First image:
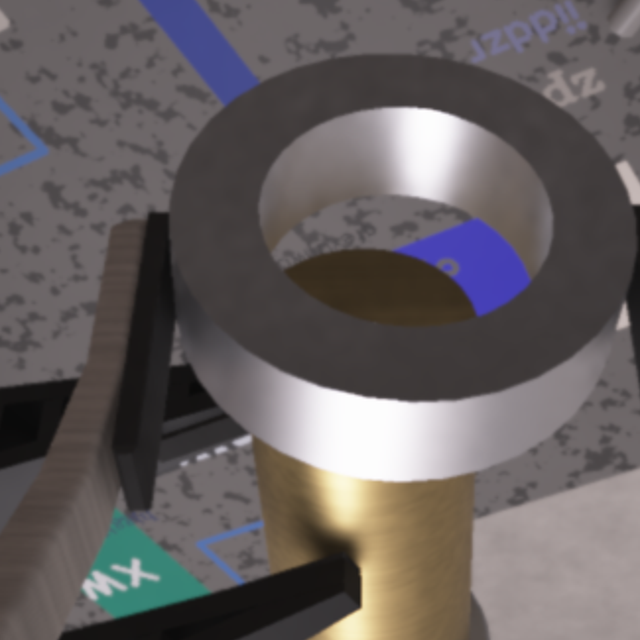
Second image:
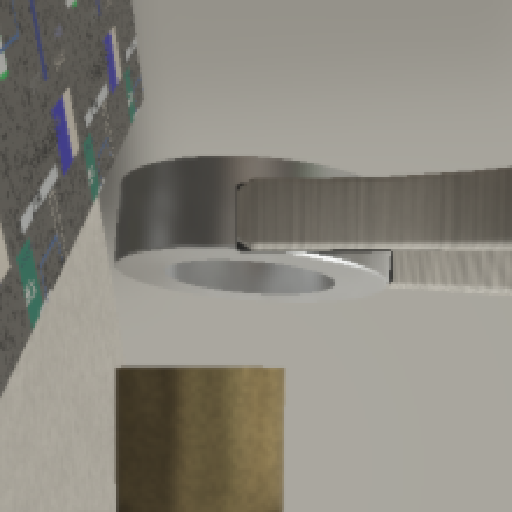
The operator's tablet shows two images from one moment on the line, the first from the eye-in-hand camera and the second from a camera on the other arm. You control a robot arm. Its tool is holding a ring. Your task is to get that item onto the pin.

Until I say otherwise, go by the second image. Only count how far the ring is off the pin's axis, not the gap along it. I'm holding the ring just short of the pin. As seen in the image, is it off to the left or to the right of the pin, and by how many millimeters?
To the right, 7.5 mm

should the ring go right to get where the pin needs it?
no

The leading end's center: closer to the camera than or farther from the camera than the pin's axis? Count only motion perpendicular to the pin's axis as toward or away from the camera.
Farther

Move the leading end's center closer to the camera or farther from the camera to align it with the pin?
Closer

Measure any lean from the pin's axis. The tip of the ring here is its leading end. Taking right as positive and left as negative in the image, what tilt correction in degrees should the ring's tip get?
4.5°

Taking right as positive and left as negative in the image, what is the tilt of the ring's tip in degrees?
-4.5°

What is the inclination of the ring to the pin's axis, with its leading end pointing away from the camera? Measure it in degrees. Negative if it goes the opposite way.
-4.7

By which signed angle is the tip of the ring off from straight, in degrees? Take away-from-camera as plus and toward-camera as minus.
-4.7°

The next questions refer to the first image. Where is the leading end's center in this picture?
x=398, y=295

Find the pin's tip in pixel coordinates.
x=360, y=333

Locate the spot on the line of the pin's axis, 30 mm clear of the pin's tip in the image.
x=348, y=118

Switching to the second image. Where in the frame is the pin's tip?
x=199, y=367

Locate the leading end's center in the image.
x=249, y=278

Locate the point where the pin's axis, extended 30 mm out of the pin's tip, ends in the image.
x=200, y=166

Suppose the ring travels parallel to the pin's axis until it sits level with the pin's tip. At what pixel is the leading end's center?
x=248, y=368

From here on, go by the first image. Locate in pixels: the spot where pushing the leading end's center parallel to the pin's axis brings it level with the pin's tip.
x=400, y=386
